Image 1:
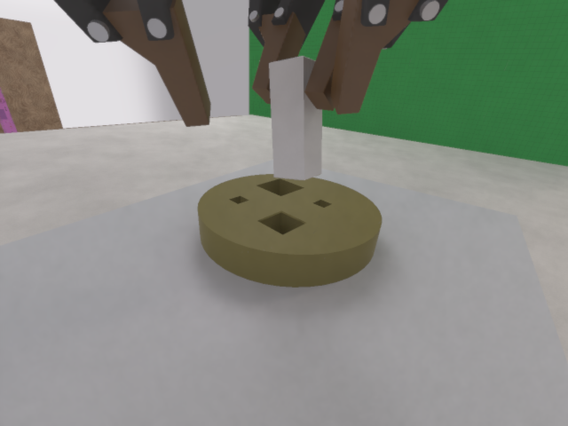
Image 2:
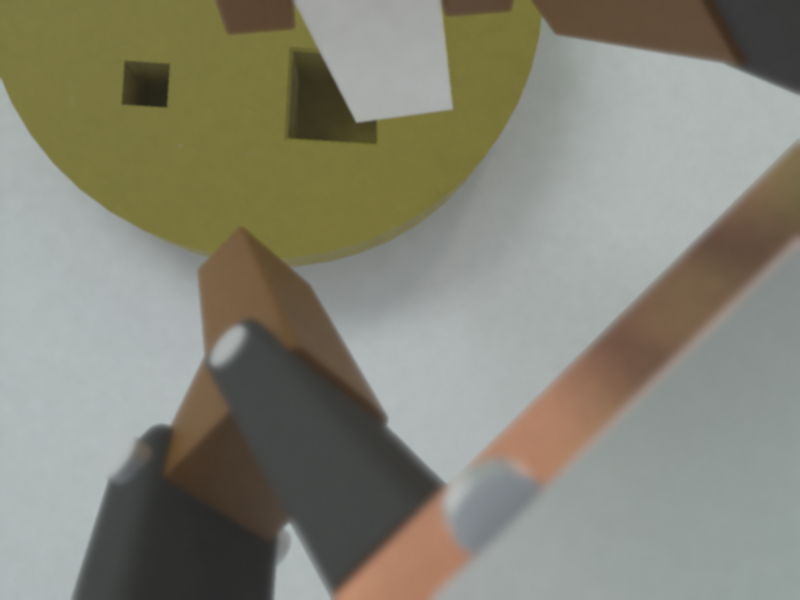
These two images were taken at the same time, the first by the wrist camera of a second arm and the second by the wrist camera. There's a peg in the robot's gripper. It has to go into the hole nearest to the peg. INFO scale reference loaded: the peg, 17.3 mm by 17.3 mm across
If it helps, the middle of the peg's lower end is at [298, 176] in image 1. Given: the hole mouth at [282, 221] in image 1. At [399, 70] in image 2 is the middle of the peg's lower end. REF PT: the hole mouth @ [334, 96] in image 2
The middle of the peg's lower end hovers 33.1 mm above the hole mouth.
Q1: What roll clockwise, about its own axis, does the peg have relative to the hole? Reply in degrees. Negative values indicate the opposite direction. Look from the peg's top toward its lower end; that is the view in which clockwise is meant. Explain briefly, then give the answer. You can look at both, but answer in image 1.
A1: Across its lower end, its midline runs from [284, 175] to [312, 177]
Matched to the hole, that would run from [286, 174] to [311, 177]
So it's rolled about 9° anticlockwise
So: -9
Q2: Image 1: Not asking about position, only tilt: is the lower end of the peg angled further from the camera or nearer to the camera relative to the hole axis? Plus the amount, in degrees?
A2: nearer, 8 degrees
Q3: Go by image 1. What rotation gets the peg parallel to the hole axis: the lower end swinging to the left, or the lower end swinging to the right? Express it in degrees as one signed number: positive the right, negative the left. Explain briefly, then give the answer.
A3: Lower end at [298, 176]
50 mm back along its center line: [296, 63]
If it were straight, that would be at [308, 61]
The difference has a component of 12.0 px to the left
At about 2.34 px/mm, that's 12.0 / 2.34 = 5.1 mm
Its top leans asin(5.1 / 50) = 6° that way, so its lower end points to the right
So: -6
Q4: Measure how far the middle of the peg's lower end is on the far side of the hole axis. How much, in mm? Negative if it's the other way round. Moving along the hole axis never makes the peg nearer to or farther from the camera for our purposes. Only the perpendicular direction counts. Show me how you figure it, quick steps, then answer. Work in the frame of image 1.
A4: Image 1: lower end at [298, 176], hole at [282, 221]
Image 2: lower end at [399, 70], hole at [334, 96]
Let g be the gap along the axis, d the offset away from image 1's camera, and s the offset to the right in image 1
s ≈ 6.7 mm
In image 1 it looks 23.3 mm out along the axis: 0.88 g + 0.48 d - 0.01 s = 23.3
In image 2 it looks 3.7 mm out along the axis: 0.3 g + 0.81 d + 0.51 s = 3.7
Solving: g = 33.0 mm, d = -11.9 mm
So: -11.9
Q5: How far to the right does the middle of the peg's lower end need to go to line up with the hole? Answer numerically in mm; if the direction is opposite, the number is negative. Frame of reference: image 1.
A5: -6.7
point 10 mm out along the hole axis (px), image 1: [283, 206]
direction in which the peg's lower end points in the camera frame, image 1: [0.03, 0.95, 0.31]
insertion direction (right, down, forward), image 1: [-0.06, 0.89, 0.45]
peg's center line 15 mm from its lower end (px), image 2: [389, 33]
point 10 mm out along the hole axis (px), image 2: [333, 81]
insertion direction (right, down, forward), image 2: [-0.06, 0.05, 1.00]
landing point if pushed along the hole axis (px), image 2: [391, 121]
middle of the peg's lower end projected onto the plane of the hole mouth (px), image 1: [292, 232]
